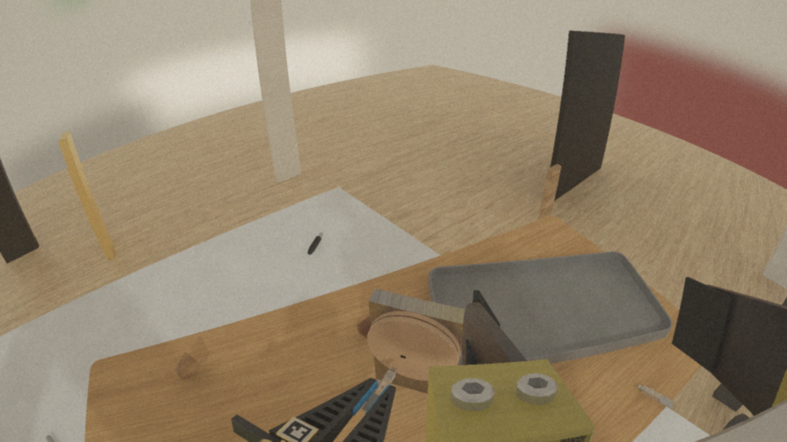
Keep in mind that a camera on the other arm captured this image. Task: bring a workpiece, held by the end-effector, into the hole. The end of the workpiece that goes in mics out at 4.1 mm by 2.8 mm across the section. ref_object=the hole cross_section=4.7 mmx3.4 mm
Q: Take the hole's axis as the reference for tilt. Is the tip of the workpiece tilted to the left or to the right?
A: The tip is tilted to the right.

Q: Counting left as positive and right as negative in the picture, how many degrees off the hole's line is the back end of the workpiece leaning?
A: 5.5°

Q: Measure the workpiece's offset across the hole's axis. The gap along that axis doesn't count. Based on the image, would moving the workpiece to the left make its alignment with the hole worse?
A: Yes

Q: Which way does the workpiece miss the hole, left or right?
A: left

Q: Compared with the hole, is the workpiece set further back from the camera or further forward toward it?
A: Further forward

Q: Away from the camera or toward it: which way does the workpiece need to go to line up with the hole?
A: away

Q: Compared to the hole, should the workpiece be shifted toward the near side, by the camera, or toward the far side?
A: Toward the far side, 2.2 mm.

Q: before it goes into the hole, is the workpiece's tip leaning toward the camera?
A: no

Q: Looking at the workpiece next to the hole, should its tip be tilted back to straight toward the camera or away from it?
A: Its tip should be tilted back toward the camera.
